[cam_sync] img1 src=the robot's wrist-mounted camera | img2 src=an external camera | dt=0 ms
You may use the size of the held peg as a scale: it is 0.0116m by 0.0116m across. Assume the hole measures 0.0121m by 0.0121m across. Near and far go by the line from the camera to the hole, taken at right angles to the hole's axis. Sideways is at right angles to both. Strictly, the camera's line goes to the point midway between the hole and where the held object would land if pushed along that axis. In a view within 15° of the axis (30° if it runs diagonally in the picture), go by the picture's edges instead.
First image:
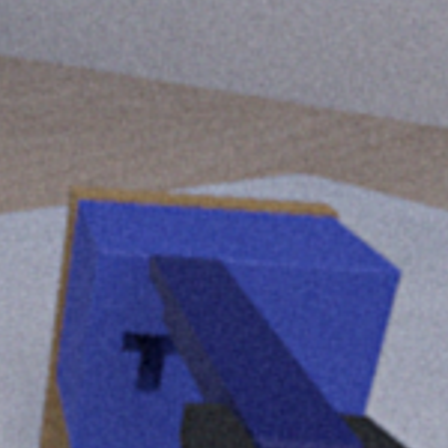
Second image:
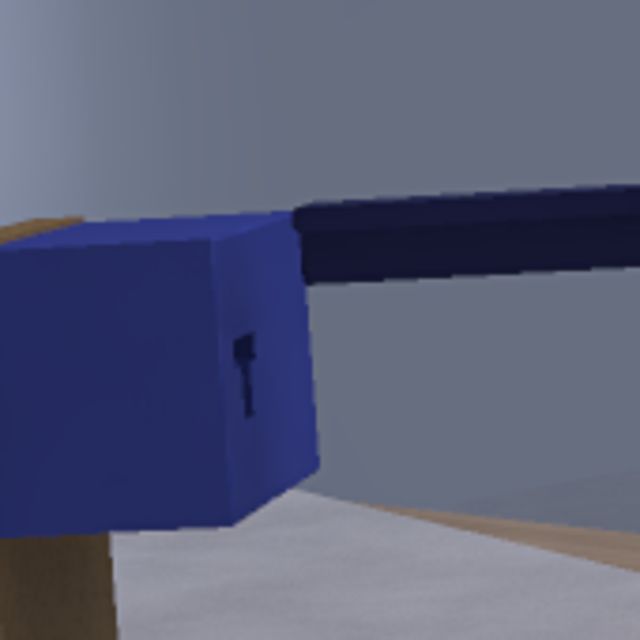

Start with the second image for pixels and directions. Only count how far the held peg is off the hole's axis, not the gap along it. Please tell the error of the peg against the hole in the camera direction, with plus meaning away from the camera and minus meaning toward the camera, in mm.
-2 mm
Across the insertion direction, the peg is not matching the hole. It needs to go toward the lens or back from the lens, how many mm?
Back from the lens, 2 mm.
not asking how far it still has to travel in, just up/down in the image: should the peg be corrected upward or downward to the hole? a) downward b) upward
a
